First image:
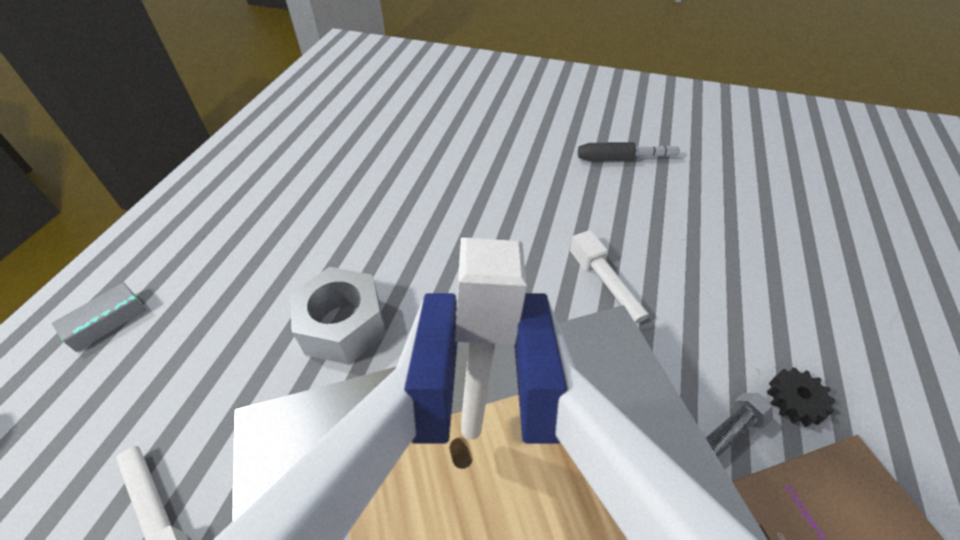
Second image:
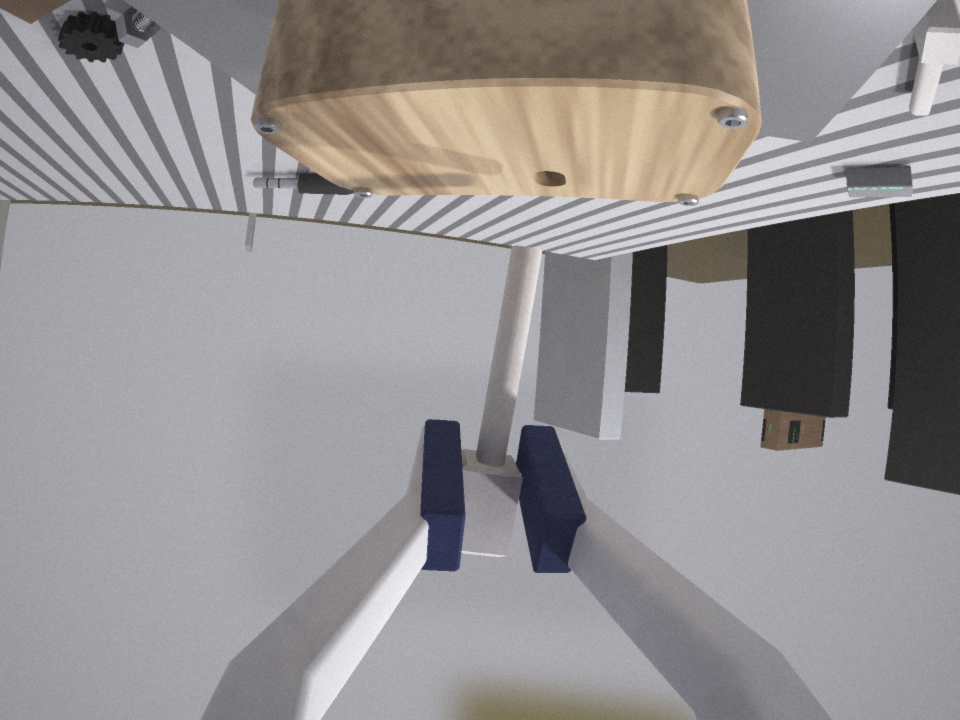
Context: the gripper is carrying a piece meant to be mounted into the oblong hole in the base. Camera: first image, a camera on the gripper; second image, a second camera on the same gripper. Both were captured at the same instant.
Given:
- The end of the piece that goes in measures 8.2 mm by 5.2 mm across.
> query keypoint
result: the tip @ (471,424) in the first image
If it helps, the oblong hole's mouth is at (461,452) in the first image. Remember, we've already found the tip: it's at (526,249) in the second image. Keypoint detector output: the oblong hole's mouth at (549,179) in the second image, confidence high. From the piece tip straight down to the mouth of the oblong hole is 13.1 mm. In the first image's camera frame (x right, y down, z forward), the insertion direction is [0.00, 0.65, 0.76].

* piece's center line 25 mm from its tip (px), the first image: (478,367)
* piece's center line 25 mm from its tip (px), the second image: (503,383)
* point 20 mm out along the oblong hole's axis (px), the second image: (544,286)
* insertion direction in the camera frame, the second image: [0.07, -1.00, -0.01]
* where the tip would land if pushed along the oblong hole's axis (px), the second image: (530,181)
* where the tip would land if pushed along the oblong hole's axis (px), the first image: (472,443)
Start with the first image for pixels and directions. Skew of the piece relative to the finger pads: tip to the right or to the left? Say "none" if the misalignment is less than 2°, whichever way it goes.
left
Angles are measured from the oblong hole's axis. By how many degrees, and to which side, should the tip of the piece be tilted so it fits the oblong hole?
5.5° to the right
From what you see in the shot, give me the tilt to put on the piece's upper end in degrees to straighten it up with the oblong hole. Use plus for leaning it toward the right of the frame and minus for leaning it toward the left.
-5.5°
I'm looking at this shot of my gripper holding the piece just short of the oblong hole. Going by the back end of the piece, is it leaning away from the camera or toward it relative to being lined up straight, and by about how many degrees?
Away from the camera, 6.1°
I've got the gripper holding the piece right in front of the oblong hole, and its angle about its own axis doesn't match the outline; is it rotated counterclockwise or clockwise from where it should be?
It's rotated 17.4° clockwise from where it should be.
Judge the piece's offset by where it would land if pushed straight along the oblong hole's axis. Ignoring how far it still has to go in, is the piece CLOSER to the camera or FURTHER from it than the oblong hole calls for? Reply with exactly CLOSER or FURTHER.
FURTHER
